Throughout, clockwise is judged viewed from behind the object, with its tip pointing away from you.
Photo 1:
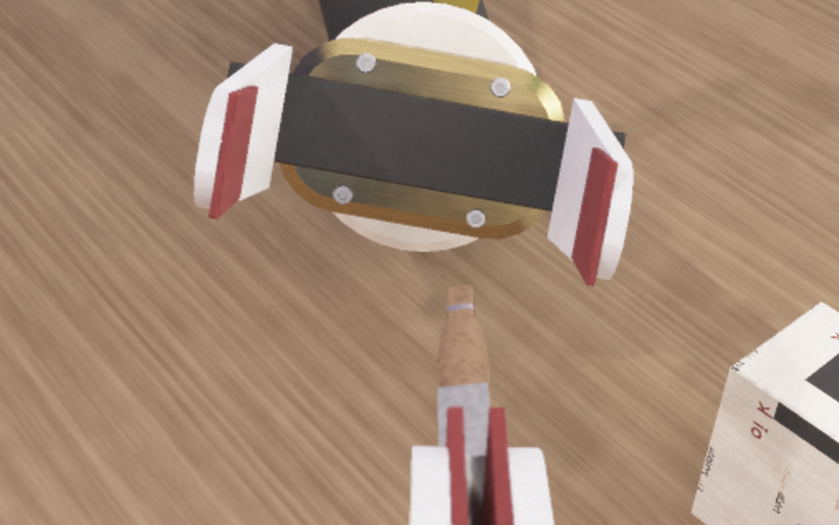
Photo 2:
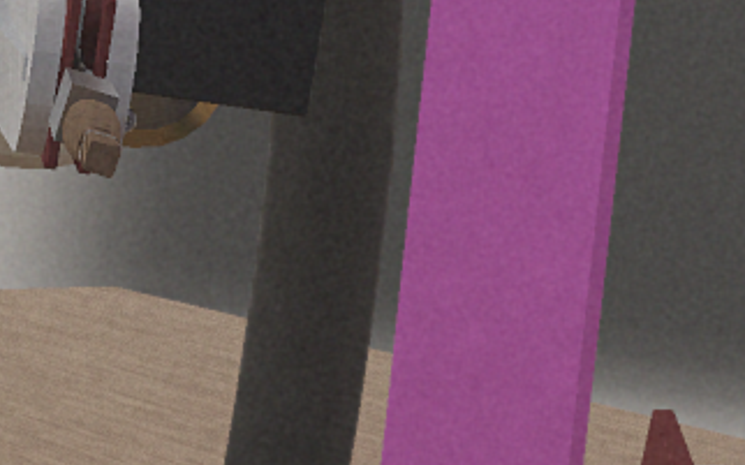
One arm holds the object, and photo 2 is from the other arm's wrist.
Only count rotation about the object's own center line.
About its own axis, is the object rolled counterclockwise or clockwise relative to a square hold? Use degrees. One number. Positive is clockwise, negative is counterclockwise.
-9
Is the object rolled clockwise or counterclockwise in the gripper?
counterclockwise
